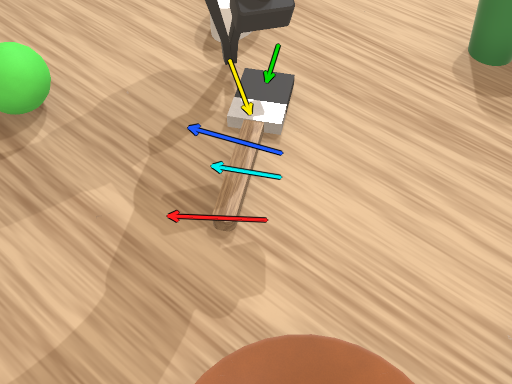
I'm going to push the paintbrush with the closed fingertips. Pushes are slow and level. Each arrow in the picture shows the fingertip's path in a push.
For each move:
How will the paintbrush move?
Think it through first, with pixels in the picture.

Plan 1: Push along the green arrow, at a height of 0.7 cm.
Center of mass: (253, 126)
Path: (278, 45) to (267, 81)
Looking along the push, its line passes 0.1 cm right of the center of mass.
That leaves almost no lever to turn it.
Answer: It slides along with almost no turn.
